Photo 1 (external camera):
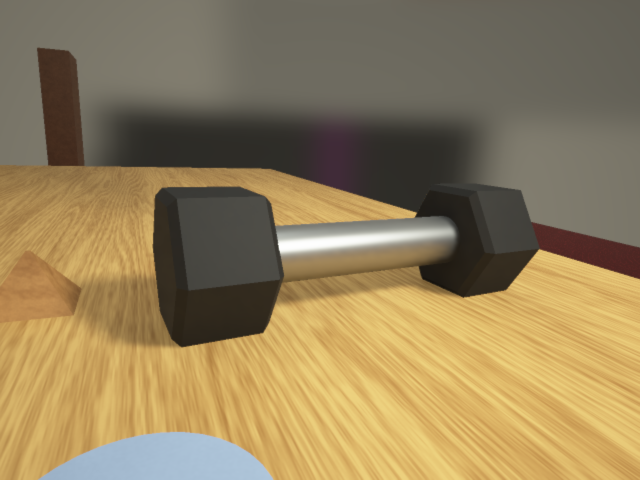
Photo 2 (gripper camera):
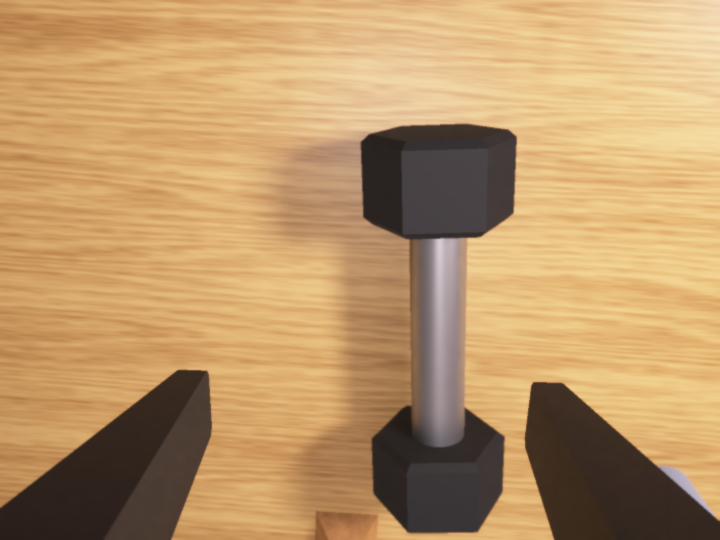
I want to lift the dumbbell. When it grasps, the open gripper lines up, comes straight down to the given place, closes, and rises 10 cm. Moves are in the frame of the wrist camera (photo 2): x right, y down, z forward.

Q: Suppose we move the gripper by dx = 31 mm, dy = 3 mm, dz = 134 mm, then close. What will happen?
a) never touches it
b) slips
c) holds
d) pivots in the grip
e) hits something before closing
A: a

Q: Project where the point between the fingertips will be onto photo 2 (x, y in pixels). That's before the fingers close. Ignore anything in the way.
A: [438, 347]

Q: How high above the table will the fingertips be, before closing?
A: 42 mm

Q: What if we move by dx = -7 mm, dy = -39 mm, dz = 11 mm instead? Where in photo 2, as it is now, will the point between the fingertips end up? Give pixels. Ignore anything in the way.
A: [336, 223]

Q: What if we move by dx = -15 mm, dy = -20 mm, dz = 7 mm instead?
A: [299, 310]

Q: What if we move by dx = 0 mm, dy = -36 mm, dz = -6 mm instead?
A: [366, 236]

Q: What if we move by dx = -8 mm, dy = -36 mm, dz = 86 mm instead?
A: [341, 249]

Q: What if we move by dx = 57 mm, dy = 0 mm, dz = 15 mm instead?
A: [612, 393]

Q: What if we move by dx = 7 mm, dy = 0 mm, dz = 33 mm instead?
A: [394, 380]

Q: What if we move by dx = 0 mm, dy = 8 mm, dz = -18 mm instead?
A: [369, 472]
